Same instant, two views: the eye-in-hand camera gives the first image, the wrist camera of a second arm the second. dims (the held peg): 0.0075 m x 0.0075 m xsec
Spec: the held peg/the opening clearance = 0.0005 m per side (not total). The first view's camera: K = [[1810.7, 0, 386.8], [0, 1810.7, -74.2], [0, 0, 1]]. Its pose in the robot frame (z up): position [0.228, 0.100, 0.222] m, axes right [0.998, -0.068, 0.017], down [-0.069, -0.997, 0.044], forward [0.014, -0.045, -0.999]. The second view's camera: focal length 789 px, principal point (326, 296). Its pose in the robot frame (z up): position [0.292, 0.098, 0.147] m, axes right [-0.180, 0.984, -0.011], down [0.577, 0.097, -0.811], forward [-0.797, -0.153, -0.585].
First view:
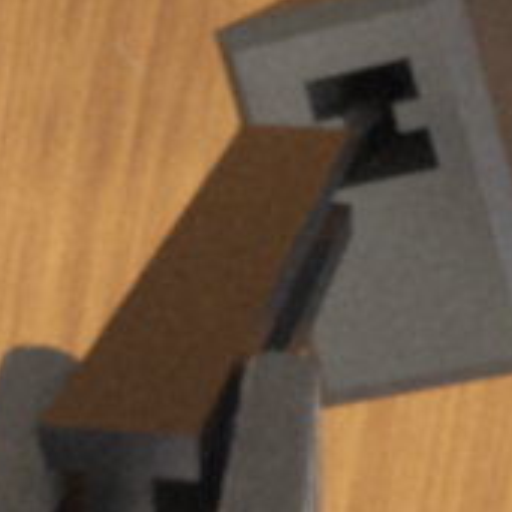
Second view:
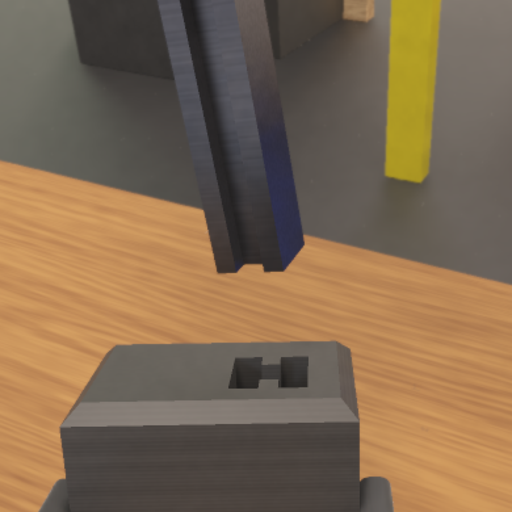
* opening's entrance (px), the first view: (370, 124)
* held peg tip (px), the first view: (297, 178)
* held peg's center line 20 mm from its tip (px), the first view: (229, 304)
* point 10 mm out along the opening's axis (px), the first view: (329, 156)
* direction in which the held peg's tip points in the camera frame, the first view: [0.15, -0.22, 0.96]
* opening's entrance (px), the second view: (270, 371)
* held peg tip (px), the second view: (262, 258)
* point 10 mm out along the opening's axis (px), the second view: (266, 286)
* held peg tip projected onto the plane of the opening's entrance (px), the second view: (266, 366)
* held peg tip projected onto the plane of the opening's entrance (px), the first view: (352, 136)
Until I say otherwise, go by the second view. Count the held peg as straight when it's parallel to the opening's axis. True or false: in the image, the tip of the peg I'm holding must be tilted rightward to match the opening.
False
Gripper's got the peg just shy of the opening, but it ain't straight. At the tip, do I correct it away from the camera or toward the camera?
Toward
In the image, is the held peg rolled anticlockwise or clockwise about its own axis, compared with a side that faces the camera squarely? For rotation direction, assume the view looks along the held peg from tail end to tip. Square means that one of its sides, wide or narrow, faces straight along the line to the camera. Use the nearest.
clockwise
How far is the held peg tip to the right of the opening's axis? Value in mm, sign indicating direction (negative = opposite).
-0.4
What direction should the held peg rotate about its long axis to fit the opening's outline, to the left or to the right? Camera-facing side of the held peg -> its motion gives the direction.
right
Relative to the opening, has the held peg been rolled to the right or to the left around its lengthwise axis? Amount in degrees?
left, 17.2°
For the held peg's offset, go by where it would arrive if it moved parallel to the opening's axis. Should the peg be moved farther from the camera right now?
No
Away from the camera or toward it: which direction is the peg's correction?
Toward the camera.
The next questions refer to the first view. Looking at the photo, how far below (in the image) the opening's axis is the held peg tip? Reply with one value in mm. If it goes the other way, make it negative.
1.0
